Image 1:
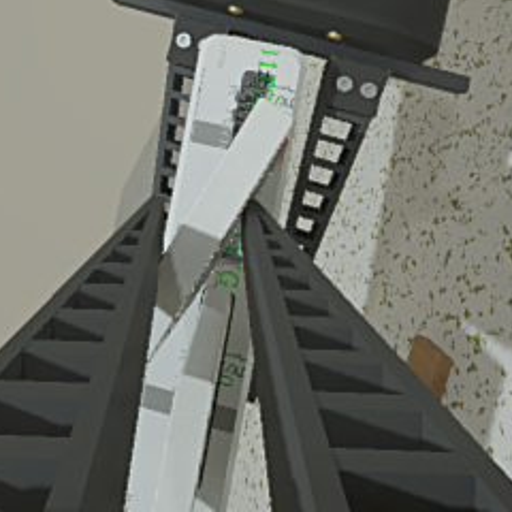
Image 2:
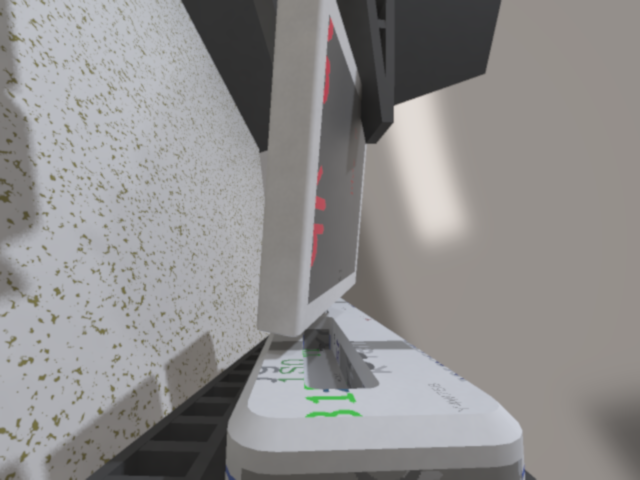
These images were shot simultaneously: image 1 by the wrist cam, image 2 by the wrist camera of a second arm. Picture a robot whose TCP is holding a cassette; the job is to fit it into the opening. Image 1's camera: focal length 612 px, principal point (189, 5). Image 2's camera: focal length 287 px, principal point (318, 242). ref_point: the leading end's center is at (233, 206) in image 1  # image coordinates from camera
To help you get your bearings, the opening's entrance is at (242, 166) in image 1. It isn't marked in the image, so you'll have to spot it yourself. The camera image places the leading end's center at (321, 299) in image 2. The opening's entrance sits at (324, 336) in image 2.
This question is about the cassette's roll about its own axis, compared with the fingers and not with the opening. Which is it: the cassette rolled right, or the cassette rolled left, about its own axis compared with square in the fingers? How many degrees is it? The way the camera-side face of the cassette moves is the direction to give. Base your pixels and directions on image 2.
32° left
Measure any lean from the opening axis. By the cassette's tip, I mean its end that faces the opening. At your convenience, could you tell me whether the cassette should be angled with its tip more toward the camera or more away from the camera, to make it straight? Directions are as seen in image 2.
Toward
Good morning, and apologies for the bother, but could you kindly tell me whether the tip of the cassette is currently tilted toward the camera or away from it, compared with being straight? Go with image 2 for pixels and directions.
Away
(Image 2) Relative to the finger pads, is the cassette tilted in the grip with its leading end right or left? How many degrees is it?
8° left
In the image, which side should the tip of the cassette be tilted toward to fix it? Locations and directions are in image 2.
Right
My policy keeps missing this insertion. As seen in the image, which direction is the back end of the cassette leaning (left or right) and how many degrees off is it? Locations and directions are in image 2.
Right, 4 degrees
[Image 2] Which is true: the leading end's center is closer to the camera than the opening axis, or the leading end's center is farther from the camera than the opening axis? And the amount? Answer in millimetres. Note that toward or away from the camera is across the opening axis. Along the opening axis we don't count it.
10.5 mm farther
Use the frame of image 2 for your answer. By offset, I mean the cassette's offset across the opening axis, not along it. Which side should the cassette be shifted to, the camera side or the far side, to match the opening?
The camera side, 10.5 mm.
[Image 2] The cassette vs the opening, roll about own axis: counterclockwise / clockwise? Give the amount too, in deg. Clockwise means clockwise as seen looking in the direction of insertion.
21° clockwise
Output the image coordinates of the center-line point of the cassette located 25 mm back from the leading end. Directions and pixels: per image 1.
(224, 213)
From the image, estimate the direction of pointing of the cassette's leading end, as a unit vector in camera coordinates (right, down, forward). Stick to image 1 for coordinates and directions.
[0.17, 0.24, 0.96]
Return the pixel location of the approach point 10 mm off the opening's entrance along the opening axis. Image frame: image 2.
(324, 293)
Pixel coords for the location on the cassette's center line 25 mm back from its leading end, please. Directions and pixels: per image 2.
(328, 208)
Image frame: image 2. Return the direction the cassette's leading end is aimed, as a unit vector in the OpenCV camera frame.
[-0.08, 1.00, 0.05]
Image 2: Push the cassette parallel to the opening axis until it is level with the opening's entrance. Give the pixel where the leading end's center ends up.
(321, 328)
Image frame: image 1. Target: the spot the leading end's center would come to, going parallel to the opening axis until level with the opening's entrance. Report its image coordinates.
(235, 200)
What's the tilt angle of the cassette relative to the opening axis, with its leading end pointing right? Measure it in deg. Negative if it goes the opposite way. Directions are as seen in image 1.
1
